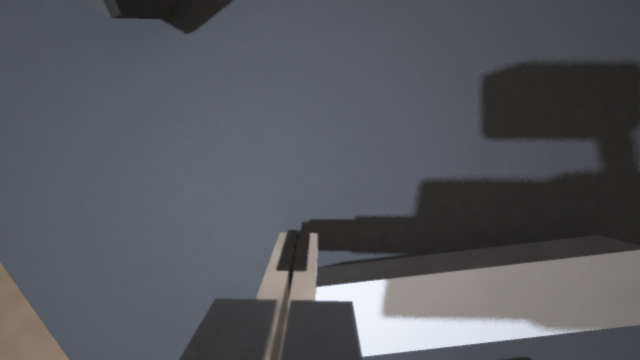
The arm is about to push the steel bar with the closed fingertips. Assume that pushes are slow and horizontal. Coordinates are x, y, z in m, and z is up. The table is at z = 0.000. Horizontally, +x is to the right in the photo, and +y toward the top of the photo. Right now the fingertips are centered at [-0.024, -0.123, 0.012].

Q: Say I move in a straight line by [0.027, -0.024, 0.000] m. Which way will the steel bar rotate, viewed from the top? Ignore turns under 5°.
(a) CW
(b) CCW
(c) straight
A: b

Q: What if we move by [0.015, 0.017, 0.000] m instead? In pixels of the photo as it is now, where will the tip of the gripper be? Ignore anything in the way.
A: [329, 211]

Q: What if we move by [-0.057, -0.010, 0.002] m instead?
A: [184, 267]
